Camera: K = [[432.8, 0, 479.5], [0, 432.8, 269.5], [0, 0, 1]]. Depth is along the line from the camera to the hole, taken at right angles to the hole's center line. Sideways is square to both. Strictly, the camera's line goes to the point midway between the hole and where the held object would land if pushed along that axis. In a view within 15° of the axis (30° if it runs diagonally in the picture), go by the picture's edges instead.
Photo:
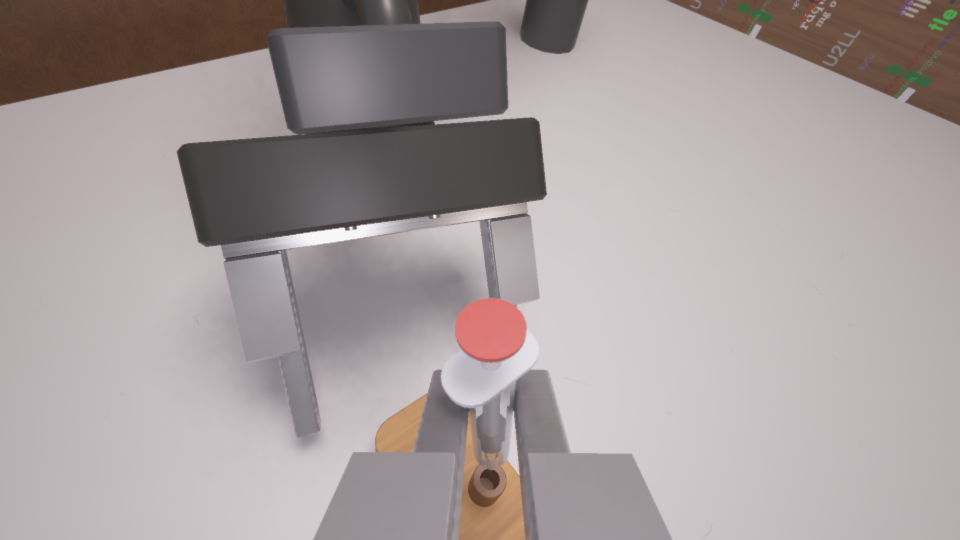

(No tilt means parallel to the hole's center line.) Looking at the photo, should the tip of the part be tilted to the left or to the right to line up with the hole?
To the left.
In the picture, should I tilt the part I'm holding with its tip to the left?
Yes
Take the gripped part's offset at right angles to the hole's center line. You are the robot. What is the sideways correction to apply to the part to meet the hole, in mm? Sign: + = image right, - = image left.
+2.3 mm
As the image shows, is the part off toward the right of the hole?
No
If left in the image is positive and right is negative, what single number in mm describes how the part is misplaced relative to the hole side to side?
+2.3 mm
